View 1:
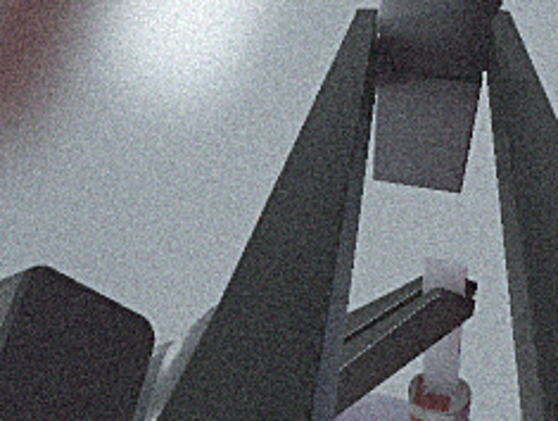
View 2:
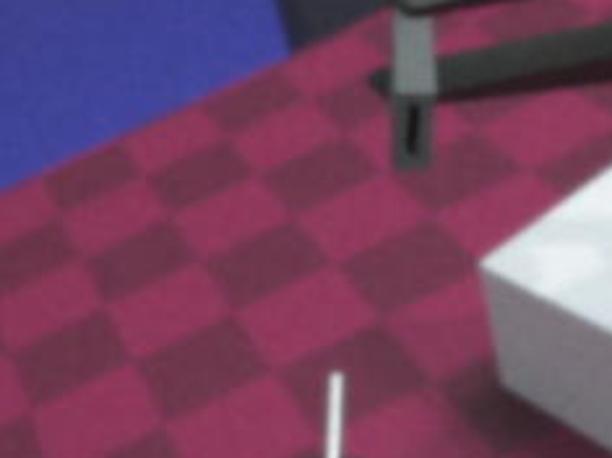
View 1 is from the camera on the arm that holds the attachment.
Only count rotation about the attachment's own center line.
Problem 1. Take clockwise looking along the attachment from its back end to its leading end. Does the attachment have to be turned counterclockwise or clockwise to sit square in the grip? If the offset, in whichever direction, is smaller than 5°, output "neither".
Counterclockwise
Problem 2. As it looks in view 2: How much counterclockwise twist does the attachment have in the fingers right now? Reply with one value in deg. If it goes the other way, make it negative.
+7
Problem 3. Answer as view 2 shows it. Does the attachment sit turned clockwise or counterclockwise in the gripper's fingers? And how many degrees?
7° counterclockwise
